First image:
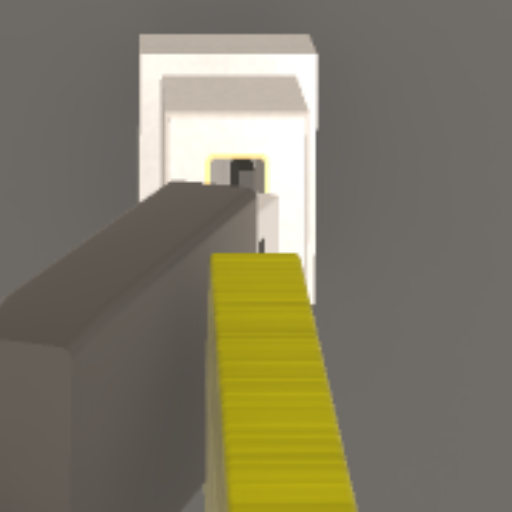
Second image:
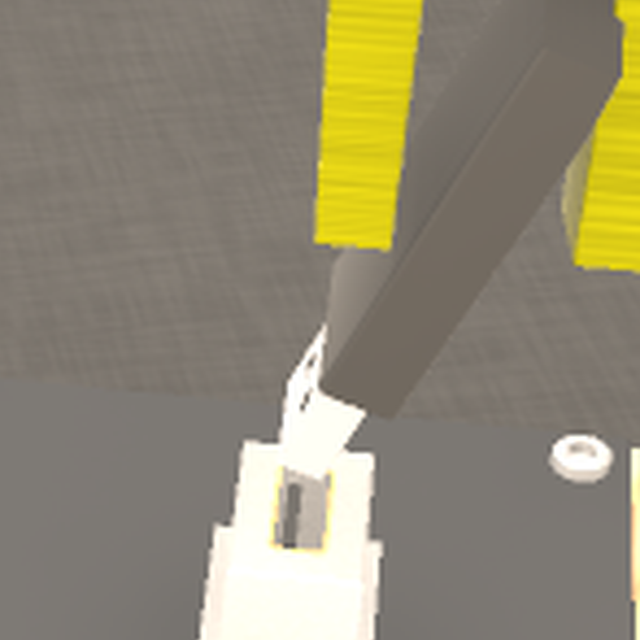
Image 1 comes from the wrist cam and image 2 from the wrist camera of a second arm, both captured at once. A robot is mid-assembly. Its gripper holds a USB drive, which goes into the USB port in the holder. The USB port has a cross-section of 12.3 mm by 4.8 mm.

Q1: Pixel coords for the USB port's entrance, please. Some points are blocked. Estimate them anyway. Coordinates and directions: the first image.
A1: (236, 225)
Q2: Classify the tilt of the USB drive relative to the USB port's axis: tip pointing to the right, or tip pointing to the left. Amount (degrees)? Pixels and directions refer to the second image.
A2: Left, 20.2 degrees
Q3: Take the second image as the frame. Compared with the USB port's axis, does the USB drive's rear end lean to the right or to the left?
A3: Right
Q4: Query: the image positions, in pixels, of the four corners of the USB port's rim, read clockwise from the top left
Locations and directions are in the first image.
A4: (210, 157), (264, 157), (263, 293), (209, 293)
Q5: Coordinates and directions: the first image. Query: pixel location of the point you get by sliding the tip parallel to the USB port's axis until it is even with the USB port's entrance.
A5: (245, 225)
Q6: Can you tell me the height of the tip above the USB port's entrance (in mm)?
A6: 9 mm
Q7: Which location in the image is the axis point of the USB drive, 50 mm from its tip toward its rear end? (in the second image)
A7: (572, 21)
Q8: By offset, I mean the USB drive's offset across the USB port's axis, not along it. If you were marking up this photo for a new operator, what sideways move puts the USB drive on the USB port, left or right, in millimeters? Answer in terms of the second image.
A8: Right, 1 mm
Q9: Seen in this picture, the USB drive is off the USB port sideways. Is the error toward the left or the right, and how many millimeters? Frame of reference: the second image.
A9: Toward the left, 1 mm
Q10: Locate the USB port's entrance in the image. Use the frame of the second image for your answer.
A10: (302, 509)
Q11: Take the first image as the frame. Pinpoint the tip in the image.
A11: (253, 262)
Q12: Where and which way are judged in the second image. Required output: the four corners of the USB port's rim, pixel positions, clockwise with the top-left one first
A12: (281, 467), (331, 472), (323, 552), (272, 546)
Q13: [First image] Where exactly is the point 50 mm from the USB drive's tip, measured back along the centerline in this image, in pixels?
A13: (28, 473)
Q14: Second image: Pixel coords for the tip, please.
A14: (303, 431)
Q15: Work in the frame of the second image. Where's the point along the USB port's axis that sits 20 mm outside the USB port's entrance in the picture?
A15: (324, 339)
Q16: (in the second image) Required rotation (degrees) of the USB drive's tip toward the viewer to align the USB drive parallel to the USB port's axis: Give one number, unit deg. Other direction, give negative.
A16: 4.4
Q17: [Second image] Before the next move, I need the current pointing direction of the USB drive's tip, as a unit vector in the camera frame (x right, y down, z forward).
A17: [-0.29, 0.59, 0.76]
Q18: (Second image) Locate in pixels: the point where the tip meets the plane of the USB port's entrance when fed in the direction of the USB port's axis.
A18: (294, 508)
